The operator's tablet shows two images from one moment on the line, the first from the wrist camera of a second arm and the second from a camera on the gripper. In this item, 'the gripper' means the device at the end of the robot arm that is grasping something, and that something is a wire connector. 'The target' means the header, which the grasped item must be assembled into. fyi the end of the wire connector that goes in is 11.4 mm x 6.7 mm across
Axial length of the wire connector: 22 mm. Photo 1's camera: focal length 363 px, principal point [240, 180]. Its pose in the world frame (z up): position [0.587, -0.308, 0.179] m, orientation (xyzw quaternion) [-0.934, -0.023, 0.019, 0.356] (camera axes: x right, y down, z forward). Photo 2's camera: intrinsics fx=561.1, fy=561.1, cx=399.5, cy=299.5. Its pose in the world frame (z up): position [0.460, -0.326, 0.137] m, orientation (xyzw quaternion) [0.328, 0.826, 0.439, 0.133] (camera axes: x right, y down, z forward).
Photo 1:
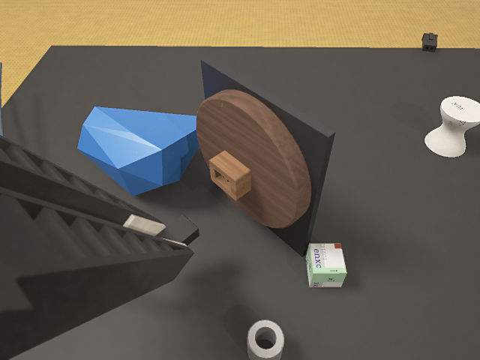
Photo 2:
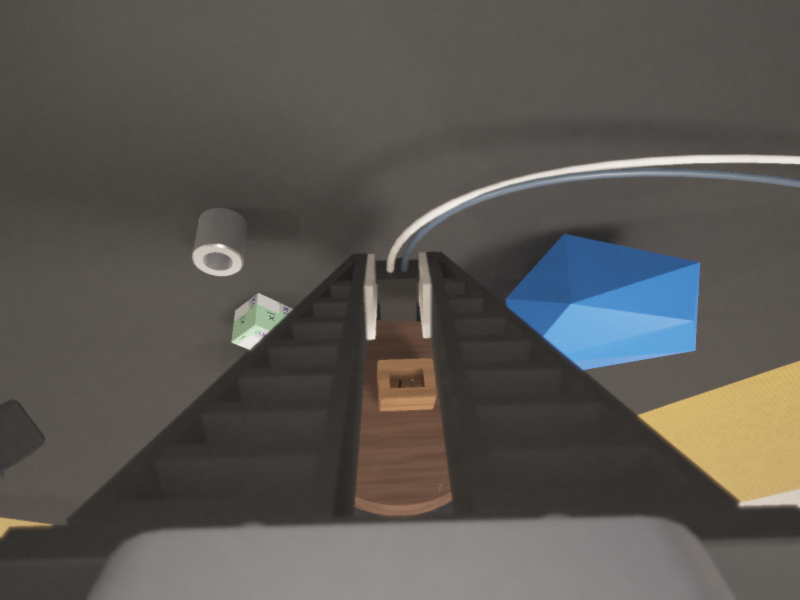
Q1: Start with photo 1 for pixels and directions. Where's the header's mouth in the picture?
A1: [222, 180]
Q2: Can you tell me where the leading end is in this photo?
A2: [191, 224]
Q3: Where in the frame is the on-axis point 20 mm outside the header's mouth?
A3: [190, 202]
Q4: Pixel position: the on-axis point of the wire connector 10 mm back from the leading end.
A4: [175, 237]
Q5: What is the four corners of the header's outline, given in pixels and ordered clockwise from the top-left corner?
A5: [214, 168], [230, 182], [230, 191], [215, 178]
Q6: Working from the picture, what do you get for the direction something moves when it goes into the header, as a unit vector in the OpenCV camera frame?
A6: [0.74, -0.51, 0.44]
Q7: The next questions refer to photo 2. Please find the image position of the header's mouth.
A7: [406, 378]
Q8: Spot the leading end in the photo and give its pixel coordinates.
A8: [398, 313]
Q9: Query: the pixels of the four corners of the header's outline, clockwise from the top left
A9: [388, 369], [422, 368], [424, 387], [390, 388]
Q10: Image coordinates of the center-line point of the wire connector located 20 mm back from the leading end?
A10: [397, 274]
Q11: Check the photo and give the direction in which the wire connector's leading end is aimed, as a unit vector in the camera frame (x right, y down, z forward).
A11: [0.01, 0.59, 0.81]
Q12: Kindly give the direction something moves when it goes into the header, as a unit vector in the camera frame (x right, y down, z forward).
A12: [-0.05, 0.58, 0.81]
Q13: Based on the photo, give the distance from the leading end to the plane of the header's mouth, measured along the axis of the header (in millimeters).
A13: 23.5 mm
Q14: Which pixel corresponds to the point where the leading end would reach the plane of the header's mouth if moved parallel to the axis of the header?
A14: [395, 349]
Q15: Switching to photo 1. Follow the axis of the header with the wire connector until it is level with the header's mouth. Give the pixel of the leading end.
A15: [228, 198]
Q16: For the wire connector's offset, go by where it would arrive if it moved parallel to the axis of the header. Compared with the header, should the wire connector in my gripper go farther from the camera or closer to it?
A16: It should go closer to the camera.
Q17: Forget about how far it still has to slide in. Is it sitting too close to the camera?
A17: No
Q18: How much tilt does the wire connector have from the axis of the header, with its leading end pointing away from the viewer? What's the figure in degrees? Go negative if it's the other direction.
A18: 1.6
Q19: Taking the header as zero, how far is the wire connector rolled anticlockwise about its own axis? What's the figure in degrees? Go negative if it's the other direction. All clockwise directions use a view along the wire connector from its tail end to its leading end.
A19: -2.5
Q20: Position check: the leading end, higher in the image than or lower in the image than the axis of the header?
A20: Lower
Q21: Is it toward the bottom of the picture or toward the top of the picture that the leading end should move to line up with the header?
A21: Up
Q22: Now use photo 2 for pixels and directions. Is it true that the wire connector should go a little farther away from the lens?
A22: No
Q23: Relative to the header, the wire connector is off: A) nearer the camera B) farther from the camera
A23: B
